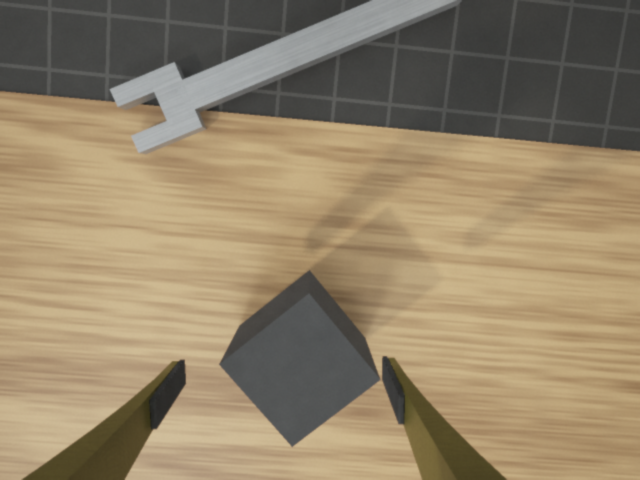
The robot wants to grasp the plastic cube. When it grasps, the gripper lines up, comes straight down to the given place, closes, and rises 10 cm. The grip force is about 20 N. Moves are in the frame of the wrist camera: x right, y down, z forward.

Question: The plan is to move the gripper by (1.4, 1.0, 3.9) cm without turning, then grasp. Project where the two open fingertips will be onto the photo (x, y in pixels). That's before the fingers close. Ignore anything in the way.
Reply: (247, 365) and (400, 362)

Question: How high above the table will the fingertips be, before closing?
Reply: 1.7 cm

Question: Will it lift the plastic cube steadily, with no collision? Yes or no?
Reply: No

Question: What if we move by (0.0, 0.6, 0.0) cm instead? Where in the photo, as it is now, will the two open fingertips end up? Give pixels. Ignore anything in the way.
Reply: (187, 388) and (383, 384)

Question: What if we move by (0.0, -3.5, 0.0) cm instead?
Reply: (186, 270) and (381, 268)

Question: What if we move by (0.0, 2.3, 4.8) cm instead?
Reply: (219, 387) and (366, 385)

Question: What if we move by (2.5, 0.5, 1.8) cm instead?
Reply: (263, 369) and (436, 366)

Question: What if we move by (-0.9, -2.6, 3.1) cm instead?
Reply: (187, 286) and (349, 283)

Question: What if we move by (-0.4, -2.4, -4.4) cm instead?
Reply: (108, 330) and (391, 325)

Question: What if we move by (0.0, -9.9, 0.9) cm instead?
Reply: (193, 99) and (378, 98)

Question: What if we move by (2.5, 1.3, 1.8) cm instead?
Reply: (264, 389) and (438, 385)
